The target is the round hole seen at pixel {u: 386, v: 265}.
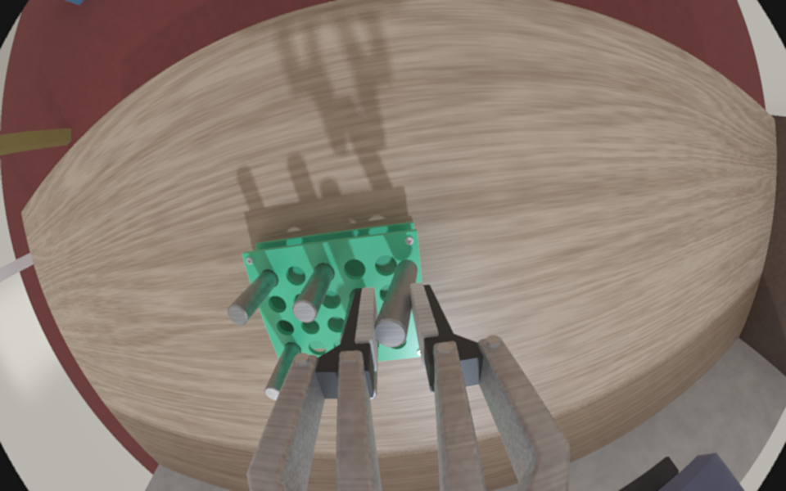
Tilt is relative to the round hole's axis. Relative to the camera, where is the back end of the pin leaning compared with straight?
Toward the camera
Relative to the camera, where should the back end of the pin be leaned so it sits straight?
Away from the camera
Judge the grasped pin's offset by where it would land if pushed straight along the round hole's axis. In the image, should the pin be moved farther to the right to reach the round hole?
No
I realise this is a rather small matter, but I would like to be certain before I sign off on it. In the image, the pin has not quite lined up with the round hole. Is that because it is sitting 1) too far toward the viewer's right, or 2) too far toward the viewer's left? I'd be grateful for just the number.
1
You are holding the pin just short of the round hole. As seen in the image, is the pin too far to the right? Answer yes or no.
Yes
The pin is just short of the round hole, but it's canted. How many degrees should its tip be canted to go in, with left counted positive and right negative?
+9°
